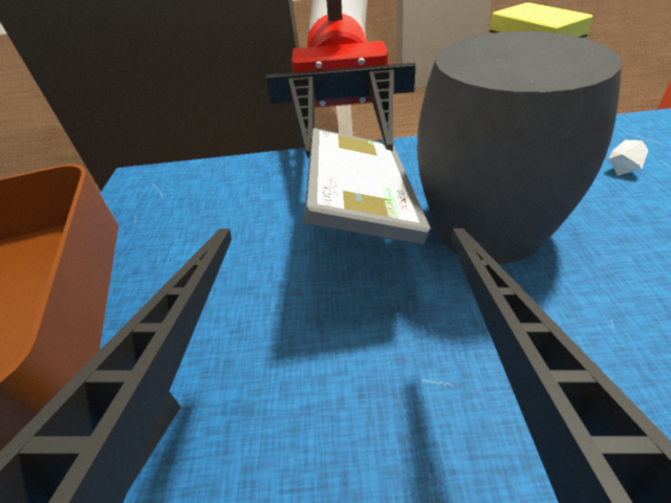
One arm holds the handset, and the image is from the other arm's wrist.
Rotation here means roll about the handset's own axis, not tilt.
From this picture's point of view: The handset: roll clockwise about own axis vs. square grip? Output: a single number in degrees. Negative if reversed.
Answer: 17
